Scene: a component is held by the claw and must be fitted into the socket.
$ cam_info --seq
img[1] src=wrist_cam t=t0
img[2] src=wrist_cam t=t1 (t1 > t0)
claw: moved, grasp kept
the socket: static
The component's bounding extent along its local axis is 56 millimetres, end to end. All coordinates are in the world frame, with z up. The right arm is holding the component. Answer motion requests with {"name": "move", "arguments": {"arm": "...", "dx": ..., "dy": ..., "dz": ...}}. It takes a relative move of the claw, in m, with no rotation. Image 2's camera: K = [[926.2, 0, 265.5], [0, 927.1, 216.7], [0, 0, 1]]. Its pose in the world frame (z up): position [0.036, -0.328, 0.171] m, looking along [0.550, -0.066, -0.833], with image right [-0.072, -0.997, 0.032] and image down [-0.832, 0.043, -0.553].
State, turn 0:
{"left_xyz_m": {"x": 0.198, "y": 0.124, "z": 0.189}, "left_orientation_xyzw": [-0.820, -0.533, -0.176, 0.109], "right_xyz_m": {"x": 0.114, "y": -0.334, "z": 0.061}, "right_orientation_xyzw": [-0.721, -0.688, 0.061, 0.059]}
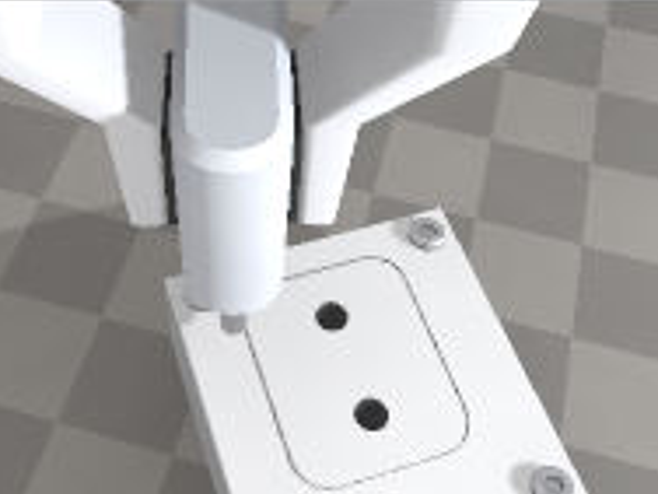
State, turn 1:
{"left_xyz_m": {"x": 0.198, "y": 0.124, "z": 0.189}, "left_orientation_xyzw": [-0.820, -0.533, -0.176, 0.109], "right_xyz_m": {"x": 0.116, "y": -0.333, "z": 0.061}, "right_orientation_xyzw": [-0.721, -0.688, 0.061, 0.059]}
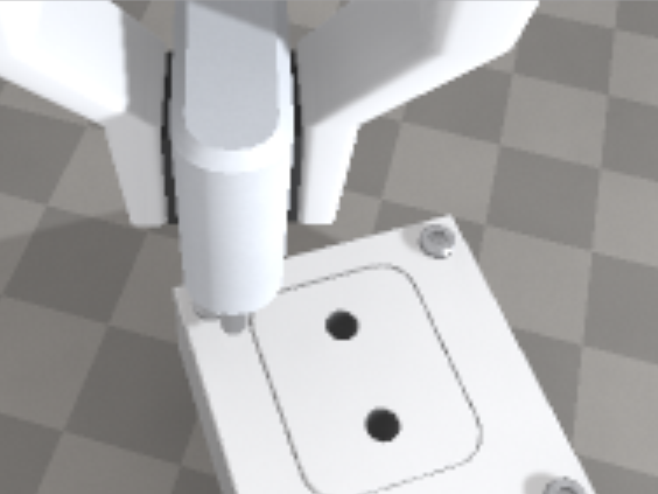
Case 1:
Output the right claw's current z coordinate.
0.061

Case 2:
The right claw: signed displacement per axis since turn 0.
{"x": 0.002, "y": 0.001, "z": 0.000}
